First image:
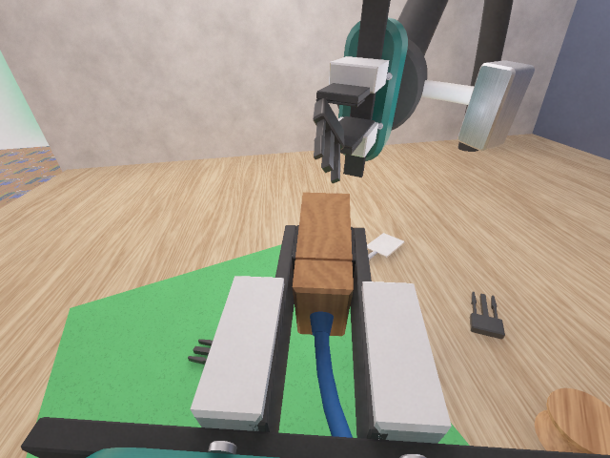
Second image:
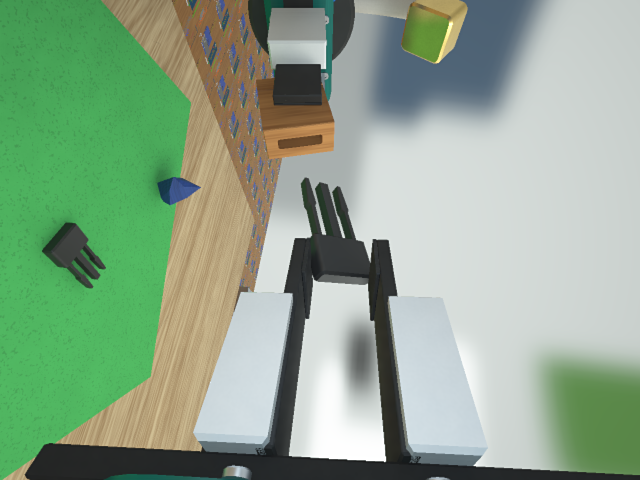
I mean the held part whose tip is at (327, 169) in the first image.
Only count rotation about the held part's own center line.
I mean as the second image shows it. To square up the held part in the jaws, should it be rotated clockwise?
no
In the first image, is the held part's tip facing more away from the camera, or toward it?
toward
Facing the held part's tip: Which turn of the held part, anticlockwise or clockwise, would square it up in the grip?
clockwise
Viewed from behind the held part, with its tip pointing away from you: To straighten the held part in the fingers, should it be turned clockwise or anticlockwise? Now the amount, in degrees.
anticlockwise, 33.1 degrees
